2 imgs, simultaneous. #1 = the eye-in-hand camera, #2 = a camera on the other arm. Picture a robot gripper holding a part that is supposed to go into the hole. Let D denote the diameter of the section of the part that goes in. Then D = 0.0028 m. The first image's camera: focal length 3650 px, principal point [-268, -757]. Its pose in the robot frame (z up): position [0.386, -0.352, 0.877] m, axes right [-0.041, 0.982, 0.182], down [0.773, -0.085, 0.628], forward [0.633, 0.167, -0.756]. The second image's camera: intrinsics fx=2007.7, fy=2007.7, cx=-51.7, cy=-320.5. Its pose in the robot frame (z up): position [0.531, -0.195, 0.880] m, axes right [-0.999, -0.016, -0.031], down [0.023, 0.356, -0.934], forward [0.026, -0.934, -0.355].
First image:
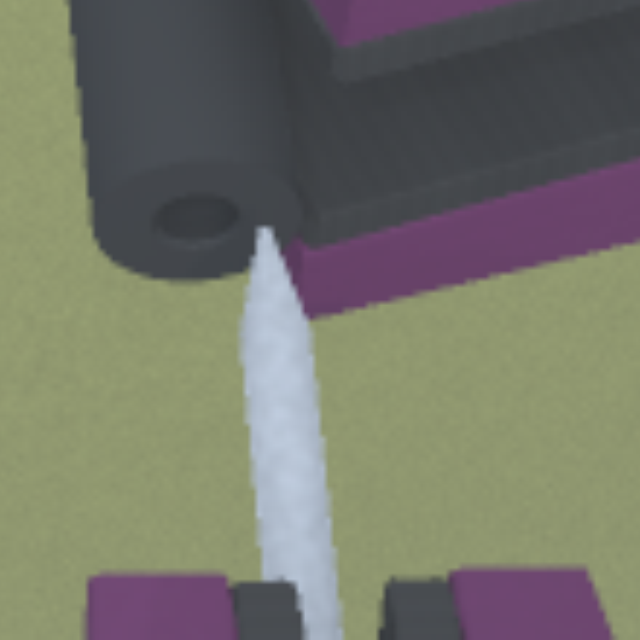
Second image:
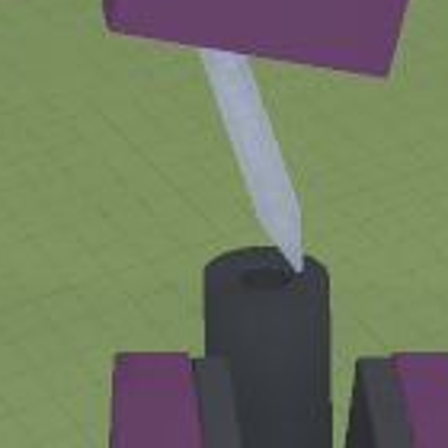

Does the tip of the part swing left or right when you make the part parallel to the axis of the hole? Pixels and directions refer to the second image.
Left

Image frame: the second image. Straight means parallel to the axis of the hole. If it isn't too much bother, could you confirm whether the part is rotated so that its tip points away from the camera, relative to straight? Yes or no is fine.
Yes

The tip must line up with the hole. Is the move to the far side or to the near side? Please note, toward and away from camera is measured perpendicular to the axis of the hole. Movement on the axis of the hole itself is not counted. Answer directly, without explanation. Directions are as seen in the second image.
Far side

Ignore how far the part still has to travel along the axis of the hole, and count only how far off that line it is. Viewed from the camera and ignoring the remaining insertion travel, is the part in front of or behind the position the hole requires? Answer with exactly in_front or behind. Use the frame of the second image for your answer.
in_front

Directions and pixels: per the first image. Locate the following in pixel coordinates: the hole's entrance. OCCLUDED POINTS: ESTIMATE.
[197, 221]

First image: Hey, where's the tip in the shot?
[264, 227]

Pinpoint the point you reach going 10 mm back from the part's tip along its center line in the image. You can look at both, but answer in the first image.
[289, 476]

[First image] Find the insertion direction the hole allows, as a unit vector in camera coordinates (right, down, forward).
[-0.02, -0.65, 0.76]

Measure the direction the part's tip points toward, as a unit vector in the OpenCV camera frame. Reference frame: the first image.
[-0.02, -0.84, 0.54]

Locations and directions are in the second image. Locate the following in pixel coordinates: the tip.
[299, 270]

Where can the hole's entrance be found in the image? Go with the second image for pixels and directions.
[265, 276]

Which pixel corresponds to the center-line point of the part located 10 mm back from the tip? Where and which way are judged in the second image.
[254, 142]

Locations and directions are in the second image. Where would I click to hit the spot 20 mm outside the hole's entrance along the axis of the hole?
[259, 4]

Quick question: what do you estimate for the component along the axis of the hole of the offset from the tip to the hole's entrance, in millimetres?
1.6

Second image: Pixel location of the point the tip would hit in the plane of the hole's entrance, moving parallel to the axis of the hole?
[299, 291]

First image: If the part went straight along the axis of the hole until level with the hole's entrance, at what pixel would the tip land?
[259, 194]

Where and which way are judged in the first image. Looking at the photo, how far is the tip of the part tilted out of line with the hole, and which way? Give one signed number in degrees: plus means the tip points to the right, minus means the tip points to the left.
2°

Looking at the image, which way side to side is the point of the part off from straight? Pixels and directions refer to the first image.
Right
